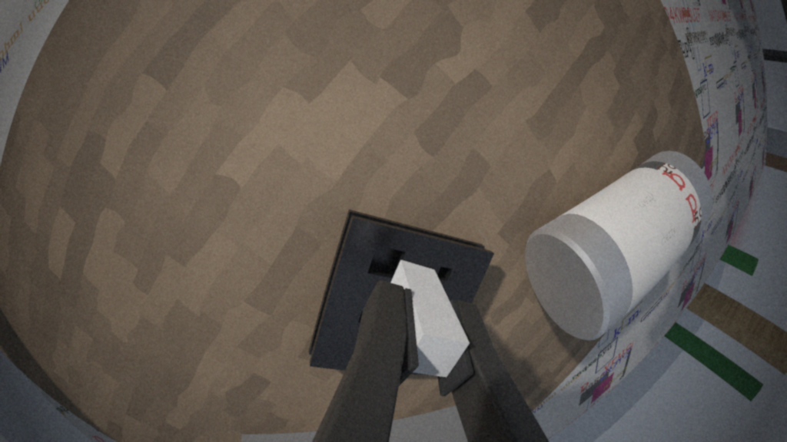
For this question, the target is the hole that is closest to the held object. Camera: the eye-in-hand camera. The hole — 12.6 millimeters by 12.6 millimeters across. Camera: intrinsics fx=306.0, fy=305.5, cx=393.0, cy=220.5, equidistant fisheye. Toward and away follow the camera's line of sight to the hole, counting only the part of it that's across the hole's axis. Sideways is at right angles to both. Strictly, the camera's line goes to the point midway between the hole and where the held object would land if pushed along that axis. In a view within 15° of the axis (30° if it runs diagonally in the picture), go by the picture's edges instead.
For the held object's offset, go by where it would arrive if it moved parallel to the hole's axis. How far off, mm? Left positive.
-4.2 mm

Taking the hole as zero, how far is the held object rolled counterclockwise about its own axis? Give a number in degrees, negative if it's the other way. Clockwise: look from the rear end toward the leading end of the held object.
-2

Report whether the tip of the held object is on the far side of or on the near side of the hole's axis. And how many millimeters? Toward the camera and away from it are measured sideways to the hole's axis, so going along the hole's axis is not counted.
Near side, 0.9 mm

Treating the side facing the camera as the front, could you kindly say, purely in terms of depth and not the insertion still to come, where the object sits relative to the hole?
In front of it

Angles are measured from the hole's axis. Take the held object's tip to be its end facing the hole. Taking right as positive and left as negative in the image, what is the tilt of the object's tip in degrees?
8°

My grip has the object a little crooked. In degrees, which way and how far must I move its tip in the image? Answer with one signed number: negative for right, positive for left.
8°
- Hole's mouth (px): (386,262)
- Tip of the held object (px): (410,280)
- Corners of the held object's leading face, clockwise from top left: (400,259), (434,269), (419,298), (387,290)
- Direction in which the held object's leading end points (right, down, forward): [-0.11, -0.33, 0.94]
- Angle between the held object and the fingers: 14°
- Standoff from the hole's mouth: 20.8 mm
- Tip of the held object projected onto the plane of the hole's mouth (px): (394,255)
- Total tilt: 9°
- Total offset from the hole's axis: 4.3 mm
